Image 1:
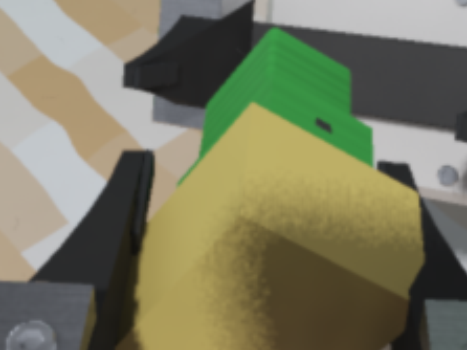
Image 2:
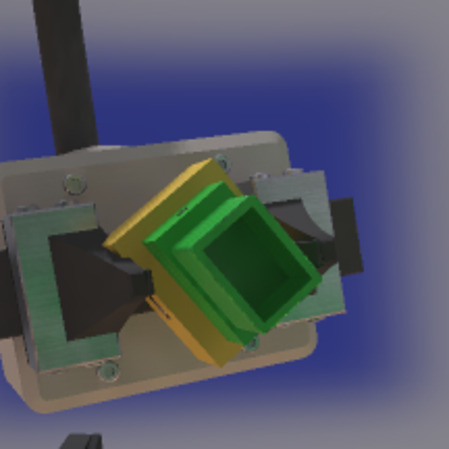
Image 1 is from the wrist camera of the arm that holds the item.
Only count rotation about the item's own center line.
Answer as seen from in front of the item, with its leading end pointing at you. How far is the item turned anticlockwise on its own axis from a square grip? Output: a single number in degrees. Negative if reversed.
31.6
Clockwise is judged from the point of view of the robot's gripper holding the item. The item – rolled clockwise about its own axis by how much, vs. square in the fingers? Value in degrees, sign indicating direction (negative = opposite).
31.6
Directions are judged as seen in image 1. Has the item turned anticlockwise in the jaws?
No
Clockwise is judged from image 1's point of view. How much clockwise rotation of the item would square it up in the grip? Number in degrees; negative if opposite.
-31.6
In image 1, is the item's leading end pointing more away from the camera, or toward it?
Away
